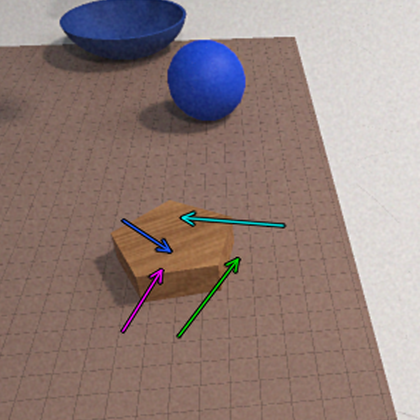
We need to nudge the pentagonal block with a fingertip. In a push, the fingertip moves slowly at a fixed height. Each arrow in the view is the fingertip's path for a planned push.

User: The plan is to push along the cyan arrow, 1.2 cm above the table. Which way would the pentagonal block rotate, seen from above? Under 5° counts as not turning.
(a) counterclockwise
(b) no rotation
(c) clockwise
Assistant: a
